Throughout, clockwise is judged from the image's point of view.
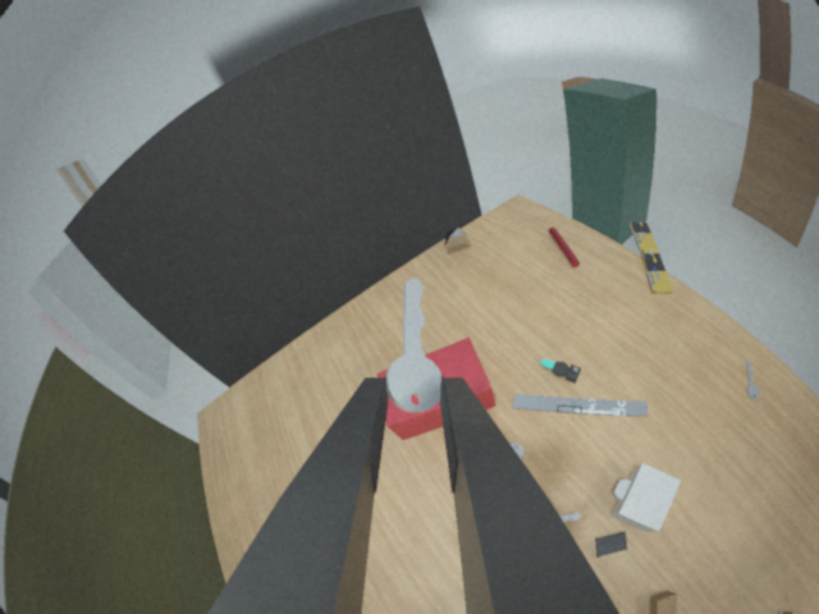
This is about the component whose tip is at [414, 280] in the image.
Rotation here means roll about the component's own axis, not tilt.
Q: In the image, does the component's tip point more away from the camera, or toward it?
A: away
